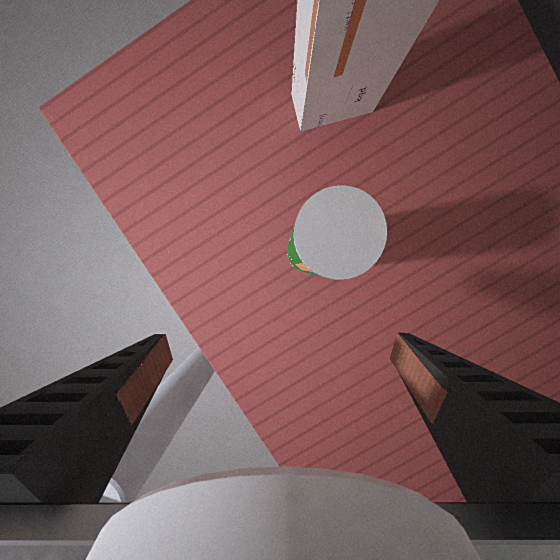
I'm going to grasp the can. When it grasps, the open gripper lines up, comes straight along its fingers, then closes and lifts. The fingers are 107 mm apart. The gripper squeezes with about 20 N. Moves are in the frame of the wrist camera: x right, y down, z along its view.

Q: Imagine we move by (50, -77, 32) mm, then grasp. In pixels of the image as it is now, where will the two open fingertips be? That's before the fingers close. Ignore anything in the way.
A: (275, 209) and (444, 208)

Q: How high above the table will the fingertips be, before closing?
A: 119 mm

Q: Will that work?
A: Yes.
